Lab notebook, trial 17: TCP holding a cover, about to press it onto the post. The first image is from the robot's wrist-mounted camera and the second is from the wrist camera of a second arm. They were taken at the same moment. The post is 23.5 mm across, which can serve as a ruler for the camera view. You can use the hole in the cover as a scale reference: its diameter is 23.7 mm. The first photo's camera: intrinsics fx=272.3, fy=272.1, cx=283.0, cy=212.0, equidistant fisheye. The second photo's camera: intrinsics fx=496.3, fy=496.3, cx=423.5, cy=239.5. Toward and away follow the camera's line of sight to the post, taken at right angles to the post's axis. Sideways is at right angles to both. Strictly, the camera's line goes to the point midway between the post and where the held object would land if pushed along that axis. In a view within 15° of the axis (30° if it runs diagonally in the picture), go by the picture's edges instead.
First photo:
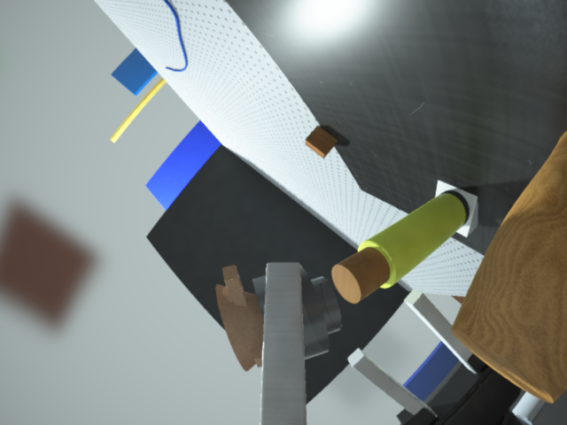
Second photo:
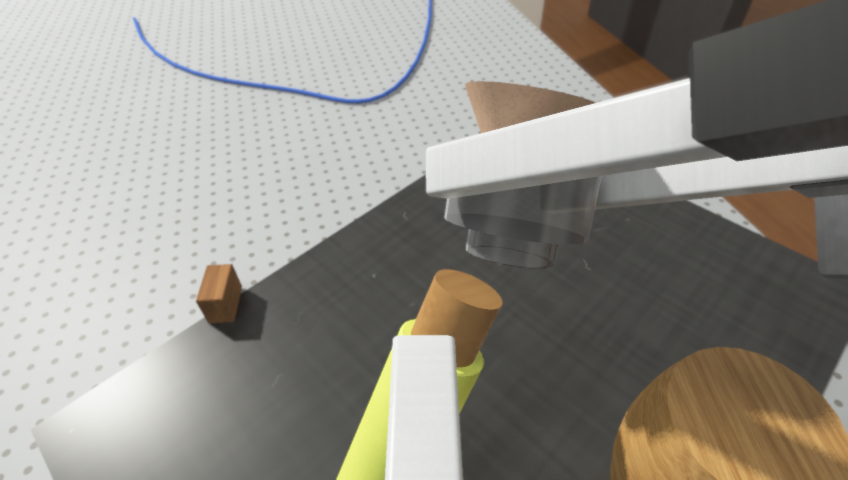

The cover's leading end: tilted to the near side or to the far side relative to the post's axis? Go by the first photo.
Near side

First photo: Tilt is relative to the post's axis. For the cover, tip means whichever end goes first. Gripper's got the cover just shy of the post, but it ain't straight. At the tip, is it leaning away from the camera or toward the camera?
Toward
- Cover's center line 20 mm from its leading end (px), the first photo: (290, 315)
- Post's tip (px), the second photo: (468, 288)
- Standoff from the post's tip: 15.7 mm

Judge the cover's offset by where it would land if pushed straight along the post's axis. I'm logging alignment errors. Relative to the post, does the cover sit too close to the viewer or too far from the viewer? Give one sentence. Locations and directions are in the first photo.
It sits too close to the viewer.

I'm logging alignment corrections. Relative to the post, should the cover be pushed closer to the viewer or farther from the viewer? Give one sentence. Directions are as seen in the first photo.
It should be pushed farther from the viewer.
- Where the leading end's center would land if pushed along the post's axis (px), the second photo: (489, 298)
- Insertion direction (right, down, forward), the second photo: [-0.36, 0.87, 0.33]

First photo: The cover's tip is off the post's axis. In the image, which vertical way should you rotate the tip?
Up

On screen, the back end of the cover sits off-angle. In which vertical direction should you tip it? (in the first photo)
Down
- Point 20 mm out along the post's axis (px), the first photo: (315, 302)
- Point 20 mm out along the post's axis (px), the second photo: (494, 234)
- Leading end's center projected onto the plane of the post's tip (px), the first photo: (354, 288)

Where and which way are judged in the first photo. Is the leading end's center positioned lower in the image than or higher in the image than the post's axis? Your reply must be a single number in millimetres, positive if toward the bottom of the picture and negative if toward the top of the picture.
4.1

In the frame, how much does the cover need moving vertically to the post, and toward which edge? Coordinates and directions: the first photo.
4.1 mm, toward the top edge
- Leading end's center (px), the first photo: (330, 303)
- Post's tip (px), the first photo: (345, 284)
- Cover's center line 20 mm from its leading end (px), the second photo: (520, 192)
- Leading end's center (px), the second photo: (509, 256)
